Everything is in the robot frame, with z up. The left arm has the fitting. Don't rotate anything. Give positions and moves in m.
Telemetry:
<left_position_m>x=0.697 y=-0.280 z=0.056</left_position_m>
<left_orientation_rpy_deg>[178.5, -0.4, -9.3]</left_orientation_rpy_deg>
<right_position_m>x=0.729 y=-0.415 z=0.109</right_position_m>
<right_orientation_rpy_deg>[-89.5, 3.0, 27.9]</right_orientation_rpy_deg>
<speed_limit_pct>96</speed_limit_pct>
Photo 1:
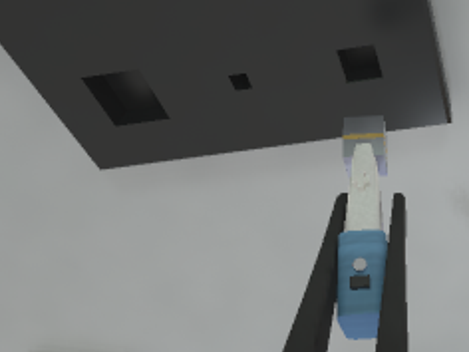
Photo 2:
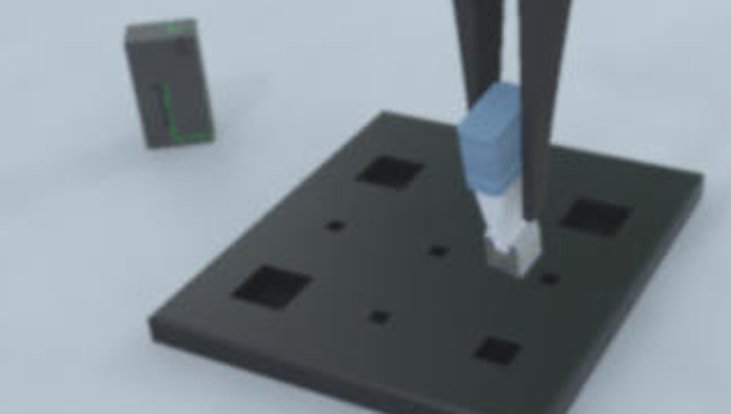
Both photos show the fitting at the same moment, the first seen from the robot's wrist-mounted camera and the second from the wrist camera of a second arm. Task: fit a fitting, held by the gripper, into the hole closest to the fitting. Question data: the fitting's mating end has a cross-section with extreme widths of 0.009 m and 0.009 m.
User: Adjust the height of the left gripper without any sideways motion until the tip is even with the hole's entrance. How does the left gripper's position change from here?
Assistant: x=0.000 y=0.000 z=-0.029
